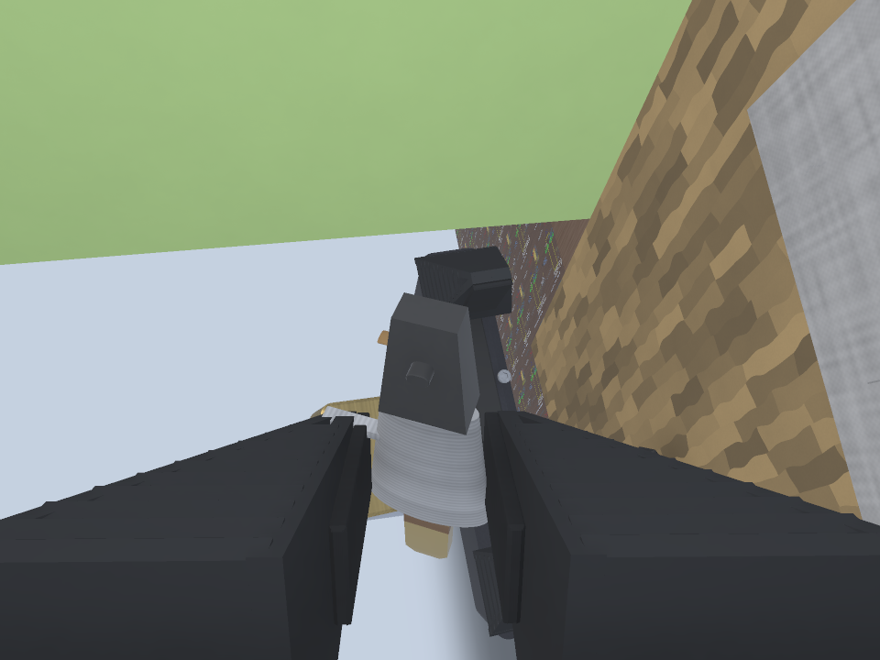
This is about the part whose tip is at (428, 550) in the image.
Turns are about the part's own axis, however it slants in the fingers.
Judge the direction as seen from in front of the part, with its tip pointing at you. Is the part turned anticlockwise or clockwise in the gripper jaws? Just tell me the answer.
Anticlockwise
